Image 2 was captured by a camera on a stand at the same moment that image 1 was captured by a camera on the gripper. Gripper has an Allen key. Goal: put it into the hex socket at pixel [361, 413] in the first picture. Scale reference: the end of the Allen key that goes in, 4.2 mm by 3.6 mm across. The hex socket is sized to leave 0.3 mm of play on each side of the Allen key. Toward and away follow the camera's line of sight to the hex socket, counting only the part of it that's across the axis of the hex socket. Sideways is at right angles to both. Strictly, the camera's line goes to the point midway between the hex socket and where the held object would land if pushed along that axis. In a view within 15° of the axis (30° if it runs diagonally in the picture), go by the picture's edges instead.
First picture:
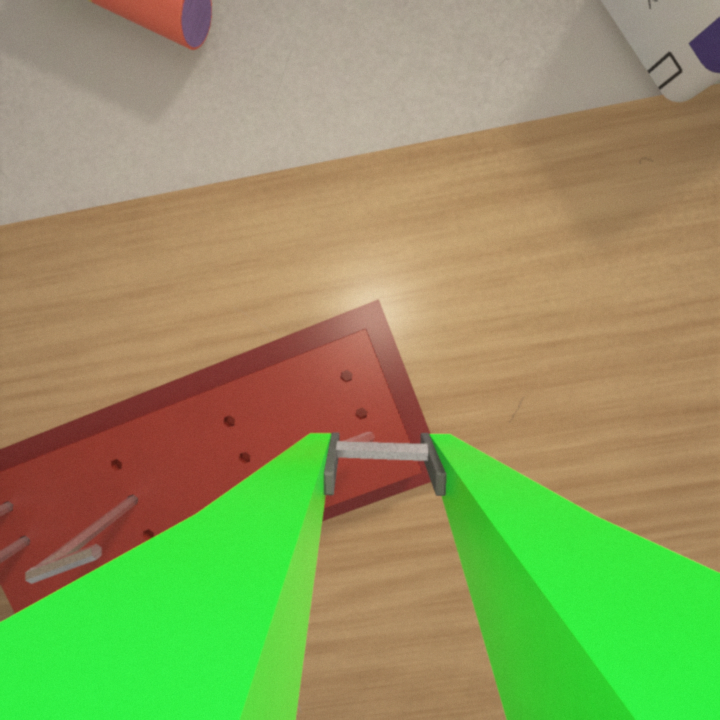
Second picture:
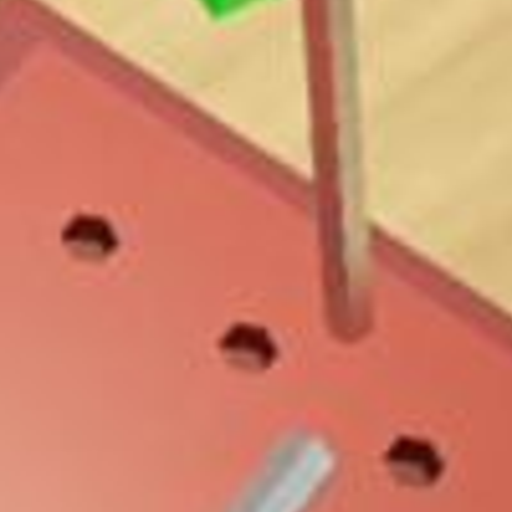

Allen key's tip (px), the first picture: [369, 437]
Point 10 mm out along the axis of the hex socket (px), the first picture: [360, 420]
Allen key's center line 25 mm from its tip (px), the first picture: [361, 441]
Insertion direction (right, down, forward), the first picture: [0.03, -0.11, 0.99]
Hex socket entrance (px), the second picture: [248, 348]
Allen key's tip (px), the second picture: [349, 324]
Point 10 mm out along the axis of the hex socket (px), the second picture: [268, 287]
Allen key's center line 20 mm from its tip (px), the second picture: [337, 162]
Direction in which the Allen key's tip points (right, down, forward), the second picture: [0.18, 0.73, 0.66]
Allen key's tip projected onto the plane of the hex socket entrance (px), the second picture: [325, 390]
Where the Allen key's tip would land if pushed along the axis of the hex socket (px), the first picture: [369, 429]
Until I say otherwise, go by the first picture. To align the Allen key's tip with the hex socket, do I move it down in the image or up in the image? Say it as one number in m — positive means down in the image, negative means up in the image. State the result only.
-0.006
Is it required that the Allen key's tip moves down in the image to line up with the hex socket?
No
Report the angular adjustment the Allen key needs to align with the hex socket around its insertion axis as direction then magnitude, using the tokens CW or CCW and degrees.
CCW 21.8
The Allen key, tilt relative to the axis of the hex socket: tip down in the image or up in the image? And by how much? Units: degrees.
13.1° down
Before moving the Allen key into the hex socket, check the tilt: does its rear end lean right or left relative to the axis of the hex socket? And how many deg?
5.2° left
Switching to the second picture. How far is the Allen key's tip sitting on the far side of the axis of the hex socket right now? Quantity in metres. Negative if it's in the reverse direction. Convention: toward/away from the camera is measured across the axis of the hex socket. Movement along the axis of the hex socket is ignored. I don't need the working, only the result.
-0.001
